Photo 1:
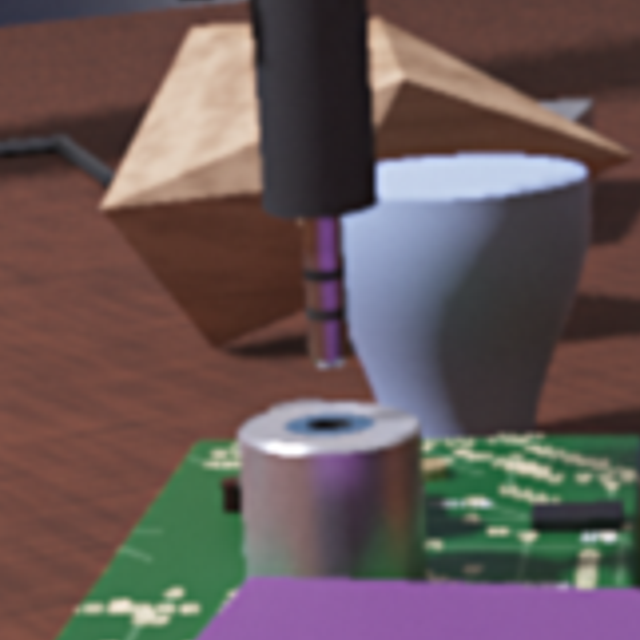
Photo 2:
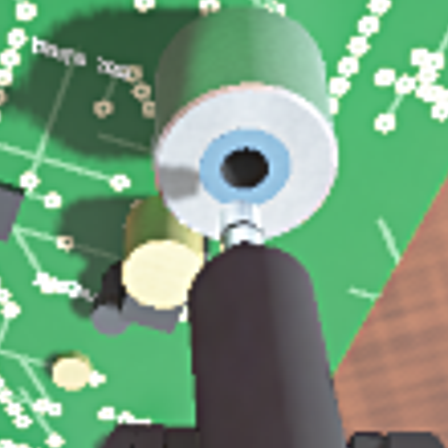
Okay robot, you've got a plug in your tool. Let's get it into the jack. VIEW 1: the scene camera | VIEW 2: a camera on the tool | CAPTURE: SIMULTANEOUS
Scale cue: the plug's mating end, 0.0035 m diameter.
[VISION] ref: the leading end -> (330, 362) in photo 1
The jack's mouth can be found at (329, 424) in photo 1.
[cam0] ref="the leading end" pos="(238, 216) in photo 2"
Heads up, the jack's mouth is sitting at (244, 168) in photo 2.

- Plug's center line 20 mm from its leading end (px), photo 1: (316, 135)
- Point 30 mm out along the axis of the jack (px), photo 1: (311, 75)
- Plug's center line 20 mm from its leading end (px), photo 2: (256, 341)
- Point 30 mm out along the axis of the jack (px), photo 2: (259, 386)
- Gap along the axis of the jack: 5 mm
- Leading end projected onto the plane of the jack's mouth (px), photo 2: (236, 183)
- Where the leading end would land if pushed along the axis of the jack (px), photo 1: (333, 419)
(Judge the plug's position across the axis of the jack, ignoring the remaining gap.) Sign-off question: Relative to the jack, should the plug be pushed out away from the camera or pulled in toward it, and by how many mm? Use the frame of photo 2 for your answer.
In toward the camera, 1 mm
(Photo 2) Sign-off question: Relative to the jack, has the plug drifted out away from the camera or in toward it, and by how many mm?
Out away from the camera, 1 mm
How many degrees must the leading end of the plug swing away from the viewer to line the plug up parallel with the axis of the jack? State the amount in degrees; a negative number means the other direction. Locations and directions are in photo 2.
-5
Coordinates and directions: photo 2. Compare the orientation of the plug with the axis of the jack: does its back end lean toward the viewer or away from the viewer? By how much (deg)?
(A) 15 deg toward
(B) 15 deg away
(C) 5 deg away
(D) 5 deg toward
D
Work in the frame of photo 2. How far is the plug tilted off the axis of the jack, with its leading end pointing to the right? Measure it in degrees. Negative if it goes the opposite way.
-2
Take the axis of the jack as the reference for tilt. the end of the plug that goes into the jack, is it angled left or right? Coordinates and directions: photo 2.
left
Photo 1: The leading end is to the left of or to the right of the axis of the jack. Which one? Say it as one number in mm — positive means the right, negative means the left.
0
